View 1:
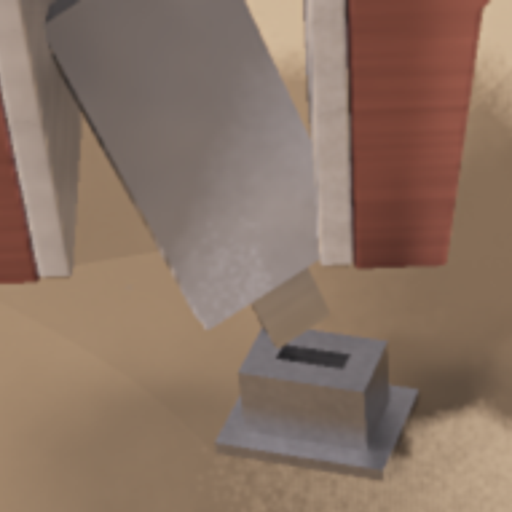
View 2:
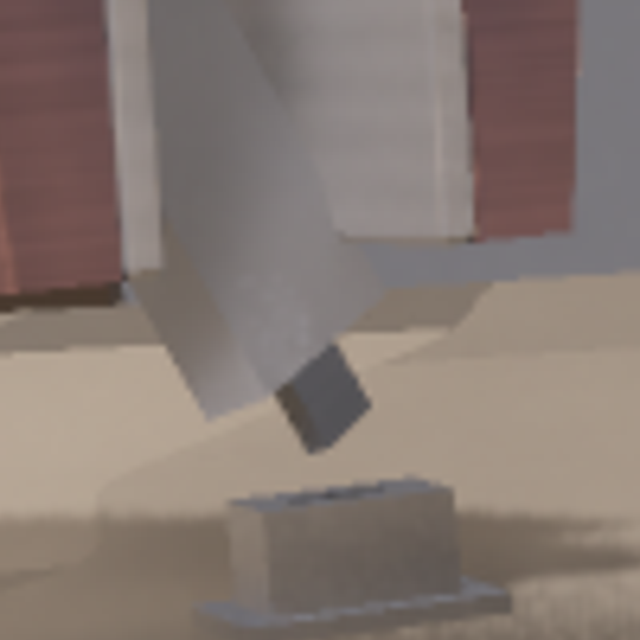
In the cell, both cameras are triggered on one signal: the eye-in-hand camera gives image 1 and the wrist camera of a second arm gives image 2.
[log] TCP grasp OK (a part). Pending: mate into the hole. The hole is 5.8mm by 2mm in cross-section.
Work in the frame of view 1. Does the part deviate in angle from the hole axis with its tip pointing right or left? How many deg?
22° right
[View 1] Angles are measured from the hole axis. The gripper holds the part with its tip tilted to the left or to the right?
The tip is tilted to the right.
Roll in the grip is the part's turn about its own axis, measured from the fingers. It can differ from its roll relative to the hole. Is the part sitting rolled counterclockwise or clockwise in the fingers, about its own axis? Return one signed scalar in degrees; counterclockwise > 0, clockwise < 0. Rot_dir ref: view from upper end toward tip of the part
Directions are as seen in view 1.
17
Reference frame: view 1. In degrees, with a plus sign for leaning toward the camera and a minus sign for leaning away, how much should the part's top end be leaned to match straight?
+11°
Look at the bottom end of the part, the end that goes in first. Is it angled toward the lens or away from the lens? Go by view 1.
toward
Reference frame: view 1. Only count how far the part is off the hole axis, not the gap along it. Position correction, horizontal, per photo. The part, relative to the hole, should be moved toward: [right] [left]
Right
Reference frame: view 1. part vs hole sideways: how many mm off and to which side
0.7 mm, left
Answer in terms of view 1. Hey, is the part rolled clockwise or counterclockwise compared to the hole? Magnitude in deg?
39° counterclockwise
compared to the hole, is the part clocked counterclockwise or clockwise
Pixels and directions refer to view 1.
counterclockwise
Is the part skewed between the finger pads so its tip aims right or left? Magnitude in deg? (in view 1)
24° right
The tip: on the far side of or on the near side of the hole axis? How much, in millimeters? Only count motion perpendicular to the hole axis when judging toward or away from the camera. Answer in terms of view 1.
1.6 mm to the near side
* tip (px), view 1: [301, 330]
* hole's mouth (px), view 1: [313, 356]
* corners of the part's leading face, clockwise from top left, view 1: [271, 344], [326, 310], [331, 315], [276, 350]
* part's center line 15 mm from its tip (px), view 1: [208, 148]
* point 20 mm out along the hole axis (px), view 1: [292, 112]
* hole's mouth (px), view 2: [339, 494]
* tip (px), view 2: [341, 431]
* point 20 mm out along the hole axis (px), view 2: [307, 125]
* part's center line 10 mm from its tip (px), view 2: [250, 270]
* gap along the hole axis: 3.6 mm
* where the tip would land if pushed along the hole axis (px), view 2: [347, 497]
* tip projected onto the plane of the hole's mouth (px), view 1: [305, 369]
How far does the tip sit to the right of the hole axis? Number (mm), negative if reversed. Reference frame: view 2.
0.4
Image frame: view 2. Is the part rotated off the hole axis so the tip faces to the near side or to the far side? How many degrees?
6° to the far side
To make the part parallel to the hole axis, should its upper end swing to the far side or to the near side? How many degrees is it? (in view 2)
6° to the far side
